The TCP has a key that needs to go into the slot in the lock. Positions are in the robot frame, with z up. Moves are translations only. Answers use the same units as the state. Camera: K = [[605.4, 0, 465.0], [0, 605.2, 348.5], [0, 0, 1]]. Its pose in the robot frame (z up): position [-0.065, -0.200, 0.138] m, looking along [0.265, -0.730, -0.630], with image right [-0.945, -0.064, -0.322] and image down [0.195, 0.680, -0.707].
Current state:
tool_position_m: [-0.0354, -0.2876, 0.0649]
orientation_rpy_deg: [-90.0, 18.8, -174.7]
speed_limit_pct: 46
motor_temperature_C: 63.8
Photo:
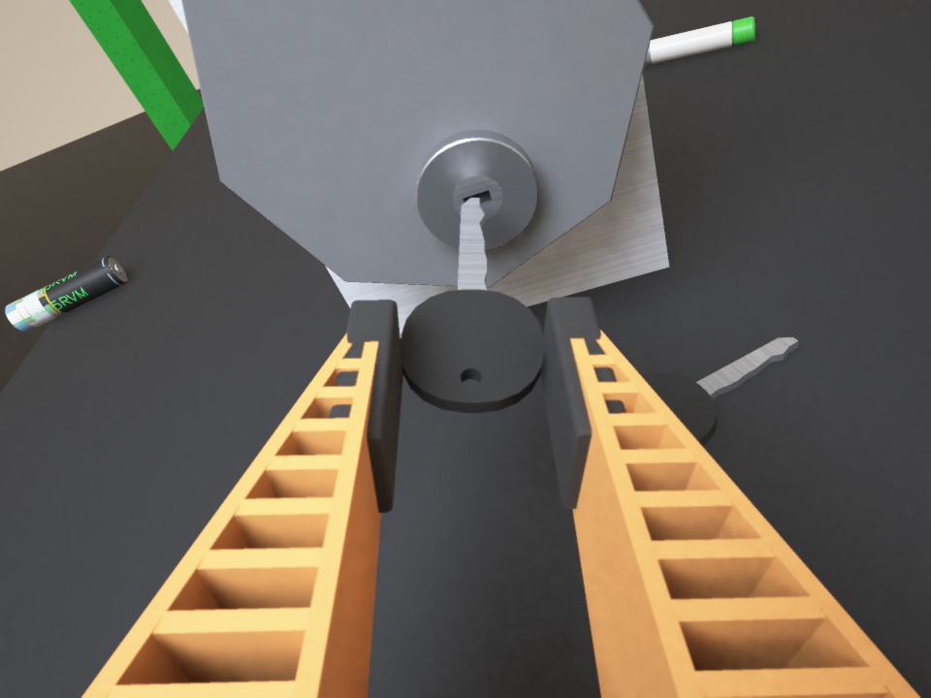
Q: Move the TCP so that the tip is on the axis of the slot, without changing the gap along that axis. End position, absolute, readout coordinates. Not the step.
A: [-0.0355, -0.2876, 0.0628]
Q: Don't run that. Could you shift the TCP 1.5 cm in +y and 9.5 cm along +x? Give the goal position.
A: [0.0596, -0.2726, 0.0649]
